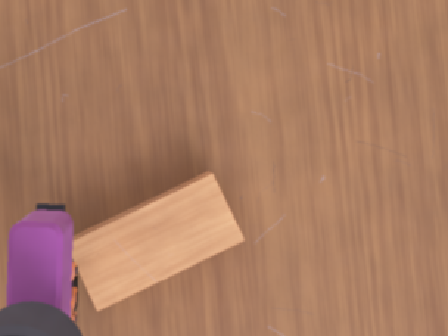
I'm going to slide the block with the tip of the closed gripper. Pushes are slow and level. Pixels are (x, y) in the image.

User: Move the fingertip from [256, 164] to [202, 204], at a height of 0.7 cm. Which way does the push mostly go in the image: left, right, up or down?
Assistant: left

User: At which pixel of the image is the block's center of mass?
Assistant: [155, 238]

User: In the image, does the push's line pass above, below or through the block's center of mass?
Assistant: Through it

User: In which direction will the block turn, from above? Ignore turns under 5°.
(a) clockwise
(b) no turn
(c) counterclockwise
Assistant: b
